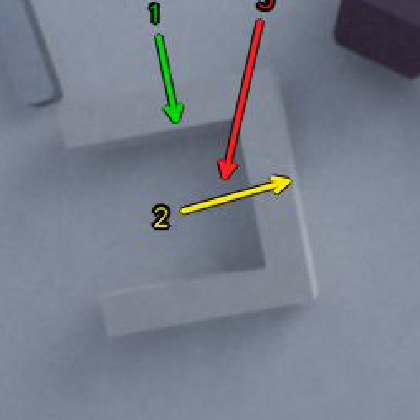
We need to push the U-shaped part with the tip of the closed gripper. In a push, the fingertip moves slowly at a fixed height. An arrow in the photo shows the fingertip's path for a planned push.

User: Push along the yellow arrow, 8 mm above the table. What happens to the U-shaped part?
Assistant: It slides along with almost no turn.
